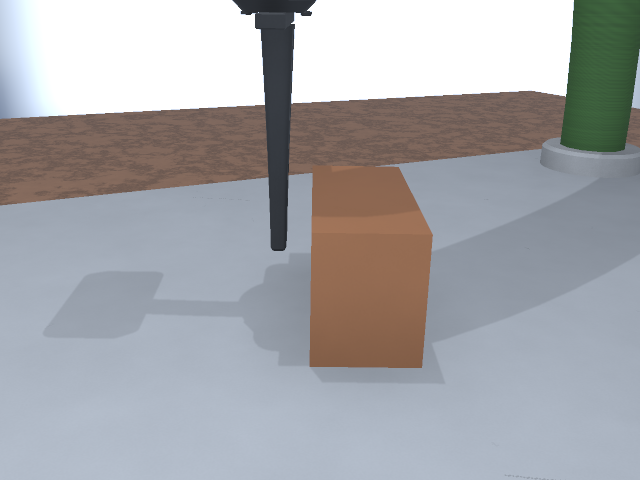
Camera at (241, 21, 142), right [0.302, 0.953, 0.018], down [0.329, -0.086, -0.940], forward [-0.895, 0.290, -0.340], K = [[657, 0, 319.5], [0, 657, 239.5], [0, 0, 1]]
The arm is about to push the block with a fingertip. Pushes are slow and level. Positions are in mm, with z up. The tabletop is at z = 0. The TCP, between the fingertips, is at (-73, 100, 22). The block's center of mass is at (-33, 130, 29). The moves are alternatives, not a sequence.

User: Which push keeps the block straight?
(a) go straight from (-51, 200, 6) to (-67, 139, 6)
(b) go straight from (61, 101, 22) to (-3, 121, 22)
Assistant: (b)

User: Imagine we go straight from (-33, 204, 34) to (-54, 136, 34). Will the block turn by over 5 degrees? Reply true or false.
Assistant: true

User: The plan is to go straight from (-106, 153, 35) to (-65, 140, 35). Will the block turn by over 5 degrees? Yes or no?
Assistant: No

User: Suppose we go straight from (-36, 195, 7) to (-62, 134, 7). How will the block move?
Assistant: It slides, and turns counterclockwise by about 30° (seen from above).

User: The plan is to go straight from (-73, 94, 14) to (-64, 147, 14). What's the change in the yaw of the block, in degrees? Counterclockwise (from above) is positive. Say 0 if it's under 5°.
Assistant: -31

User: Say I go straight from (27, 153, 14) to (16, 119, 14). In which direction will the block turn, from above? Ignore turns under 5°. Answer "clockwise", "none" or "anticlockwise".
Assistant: clockwise

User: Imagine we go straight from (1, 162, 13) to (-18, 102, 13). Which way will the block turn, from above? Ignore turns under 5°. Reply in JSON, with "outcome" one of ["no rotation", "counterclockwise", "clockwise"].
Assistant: {"outcome": "clockwise"}

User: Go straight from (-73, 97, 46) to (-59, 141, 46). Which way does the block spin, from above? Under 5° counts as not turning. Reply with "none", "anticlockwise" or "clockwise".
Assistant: clockwise

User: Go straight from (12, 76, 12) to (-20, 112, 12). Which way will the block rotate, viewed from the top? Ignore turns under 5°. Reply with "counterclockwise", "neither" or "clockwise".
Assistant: counterclockwise

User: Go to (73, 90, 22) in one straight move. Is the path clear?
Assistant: No

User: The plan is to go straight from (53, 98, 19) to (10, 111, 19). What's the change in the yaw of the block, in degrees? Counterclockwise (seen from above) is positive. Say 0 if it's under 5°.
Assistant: 0

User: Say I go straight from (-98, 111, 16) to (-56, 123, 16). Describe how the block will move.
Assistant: It slides, and turns clockwise by about 10° (seen from above).

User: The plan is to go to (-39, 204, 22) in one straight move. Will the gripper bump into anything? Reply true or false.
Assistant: true
